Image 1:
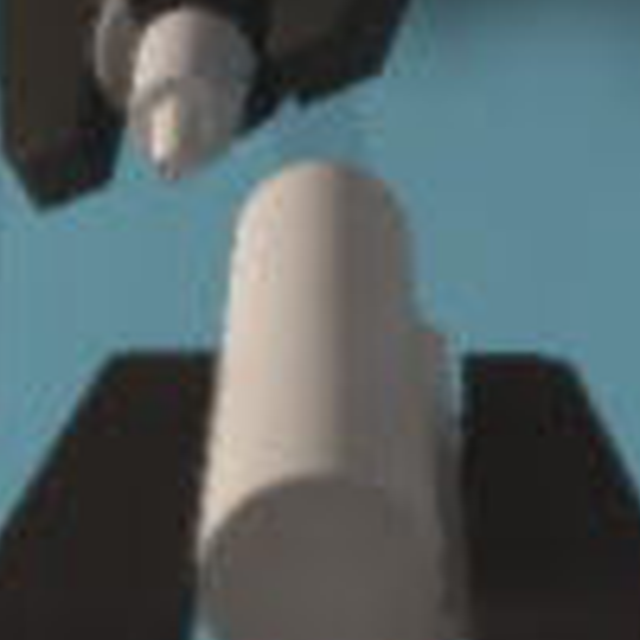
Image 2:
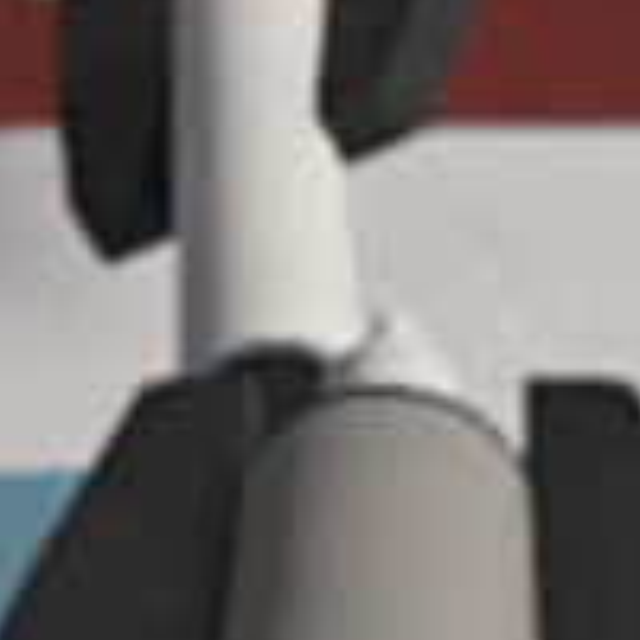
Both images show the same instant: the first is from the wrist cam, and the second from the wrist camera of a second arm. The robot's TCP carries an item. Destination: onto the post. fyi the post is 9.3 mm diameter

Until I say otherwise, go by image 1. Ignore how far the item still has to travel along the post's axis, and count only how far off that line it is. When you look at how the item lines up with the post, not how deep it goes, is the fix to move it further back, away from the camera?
No
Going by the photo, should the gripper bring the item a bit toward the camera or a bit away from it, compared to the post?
A bit toward the camera, 3 mm.
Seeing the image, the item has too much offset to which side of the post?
The right
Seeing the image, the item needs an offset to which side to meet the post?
The left
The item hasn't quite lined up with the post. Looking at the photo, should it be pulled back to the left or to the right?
It should be pulled back to the left.
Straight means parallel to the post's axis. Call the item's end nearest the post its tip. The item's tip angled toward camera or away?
away
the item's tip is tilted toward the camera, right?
no
